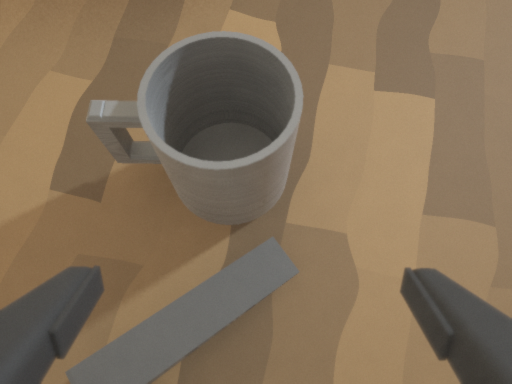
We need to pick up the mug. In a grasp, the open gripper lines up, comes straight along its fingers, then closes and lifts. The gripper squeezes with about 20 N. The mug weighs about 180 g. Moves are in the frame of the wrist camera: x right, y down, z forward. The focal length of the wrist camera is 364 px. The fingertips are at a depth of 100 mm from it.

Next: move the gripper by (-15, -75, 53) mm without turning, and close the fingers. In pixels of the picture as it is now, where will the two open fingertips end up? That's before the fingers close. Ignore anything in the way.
(120, 69) and (315, 71)

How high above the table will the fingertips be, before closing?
87 mm

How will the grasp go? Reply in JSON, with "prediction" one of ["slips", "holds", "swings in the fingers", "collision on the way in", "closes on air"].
{"prediction": "closes on air"}
